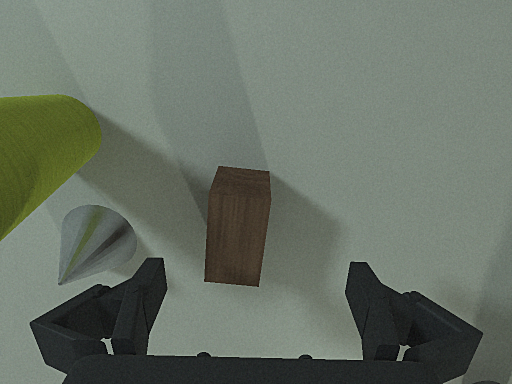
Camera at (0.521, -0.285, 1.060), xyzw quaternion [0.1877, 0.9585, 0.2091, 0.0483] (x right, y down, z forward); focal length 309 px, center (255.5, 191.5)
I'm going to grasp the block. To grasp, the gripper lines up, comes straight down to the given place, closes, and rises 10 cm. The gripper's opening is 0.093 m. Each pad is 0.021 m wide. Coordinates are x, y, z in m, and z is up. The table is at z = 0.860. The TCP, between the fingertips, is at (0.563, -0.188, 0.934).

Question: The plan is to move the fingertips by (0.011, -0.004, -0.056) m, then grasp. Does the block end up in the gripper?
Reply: Yes

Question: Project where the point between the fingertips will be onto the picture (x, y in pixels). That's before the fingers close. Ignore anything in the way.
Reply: (239, 222)

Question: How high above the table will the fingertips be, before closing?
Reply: 0.019 m

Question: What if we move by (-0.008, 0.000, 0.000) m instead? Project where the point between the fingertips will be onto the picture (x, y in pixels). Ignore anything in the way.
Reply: (271, 271)

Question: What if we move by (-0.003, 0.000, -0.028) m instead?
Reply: (262, 242)

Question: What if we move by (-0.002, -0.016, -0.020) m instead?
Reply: (249, 229)

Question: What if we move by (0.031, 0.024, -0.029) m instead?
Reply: (226, 287)

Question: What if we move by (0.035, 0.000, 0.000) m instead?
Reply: (195, 295)

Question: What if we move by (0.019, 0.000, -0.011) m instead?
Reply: (224, 273)

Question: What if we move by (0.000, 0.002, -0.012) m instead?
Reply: (258, 265)

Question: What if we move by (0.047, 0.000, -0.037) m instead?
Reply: (190, 258)
